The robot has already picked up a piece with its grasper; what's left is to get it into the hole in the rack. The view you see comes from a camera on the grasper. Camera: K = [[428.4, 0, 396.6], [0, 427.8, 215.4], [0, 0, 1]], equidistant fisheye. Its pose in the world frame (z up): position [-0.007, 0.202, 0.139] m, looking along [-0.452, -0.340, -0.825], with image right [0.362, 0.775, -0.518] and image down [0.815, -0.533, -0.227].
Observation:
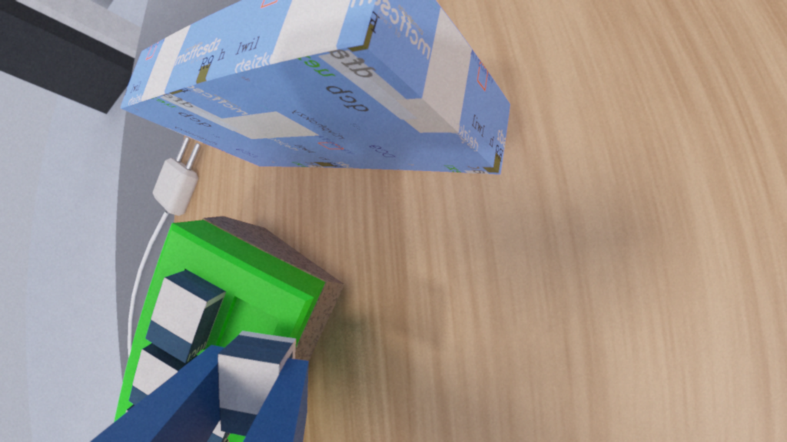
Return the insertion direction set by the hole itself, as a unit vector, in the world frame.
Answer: [-0.49, -0.34, -0.81]
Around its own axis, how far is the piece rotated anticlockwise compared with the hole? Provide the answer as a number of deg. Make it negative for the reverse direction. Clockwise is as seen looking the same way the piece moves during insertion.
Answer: +19.7
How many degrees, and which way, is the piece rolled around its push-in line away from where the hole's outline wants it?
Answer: 19.7° counterclockwise.
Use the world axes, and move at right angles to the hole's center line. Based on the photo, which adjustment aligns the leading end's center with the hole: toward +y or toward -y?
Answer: -y
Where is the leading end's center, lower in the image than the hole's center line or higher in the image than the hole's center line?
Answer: Lower
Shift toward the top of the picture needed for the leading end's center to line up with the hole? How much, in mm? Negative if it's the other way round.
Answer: +4.4
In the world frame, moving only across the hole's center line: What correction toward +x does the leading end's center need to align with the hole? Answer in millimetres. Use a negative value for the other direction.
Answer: -8.1
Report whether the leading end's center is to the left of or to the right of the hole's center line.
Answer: Right
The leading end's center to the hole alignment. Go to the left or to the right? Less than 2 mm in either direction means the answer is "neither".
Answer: Left
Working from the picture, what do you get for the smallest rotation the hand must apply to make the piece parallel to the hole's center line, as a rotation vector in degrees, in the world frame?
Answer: [0, 0, 0]
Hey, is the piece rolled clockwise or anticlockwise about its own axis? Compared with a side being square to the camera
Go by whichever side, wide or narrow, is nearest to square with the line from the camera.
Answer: Anticlockwise
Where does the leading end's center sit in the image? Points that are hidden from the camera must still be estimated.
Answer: (268, 370)
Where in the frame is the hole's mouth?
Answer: (244, 337)
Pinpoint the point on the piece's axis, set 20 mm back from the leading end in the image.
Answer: (248, 399)
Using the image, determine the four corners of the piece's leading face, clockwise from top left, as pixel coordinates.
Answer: (242, 330), (296, 338), (293, 408), (242, 400)
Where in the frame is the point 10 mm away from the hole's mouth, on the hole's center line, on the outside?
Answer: (234, 346)
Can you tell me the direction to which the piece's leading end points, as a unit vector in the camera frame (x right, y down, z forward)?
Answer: [-0.02, -0.04, 1.00]
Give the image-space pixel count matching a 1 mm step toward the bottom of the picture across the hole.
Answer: 2.8
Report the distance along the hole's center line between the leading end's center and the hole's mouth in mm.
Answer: 17.5 mm
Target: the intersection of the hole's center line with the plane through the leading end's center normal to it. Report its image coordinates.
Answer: (226, 354)
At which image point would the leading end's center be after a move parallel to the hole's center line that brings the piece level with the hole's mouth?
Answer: (281, 351)
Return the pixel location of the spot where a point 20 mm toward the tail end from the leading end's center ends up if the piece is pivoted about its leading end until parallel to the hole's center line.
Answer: (248, 399)
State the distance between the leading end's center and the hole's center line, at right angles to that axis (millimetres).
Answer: 13.7 mm
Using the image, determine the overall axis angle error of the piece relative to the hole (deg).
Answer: 0.2°
